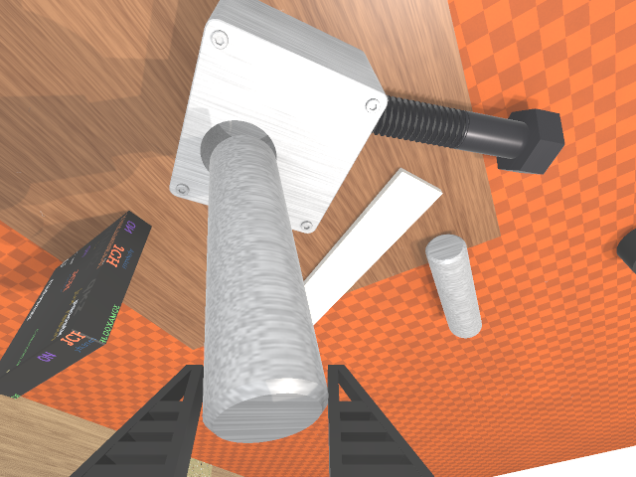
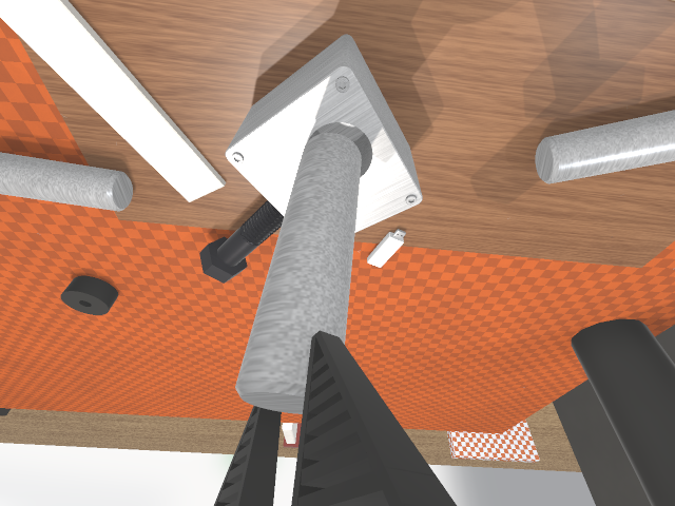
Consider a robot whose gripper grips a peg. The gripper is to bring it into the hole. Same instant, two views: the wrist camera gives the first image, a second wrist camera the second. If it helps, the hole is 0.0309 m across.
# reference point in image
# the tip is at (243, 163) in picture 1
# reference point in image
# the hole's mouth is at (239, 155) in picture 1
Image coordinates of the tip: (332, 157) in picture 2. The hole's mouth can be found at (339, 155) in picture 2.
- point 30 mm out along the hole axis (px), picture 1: (231, 199)
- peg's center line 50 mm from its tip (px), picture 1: (251, 245)
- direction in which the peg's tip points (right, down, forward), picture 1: [-0.20, -0.66, 0.72]
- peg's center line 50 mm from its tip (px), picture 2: (316, 240)
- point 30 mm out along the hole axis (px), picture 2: (336, 193)
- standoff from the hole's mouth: 1.6 mm
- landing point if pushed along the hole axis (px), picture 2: (332, 155)
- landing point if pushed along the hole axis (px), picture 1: (243, 161)
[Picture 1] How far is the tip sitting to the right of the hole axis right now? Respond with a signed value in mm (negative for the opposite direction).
2.2
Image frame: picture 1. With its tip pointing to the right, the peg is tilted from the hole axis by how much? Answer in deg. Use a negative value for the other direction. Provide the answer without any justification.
-7
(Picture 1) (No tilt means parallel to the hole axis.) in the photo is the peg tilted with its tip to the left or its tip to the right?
left
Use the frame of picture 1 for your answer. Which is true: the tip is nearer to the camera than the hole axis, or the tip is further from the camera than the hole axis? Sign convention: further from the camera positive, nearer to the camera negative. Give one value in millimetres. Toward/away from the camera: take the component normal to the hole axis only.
2.0
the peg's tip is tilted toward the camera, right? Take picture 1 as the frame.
no
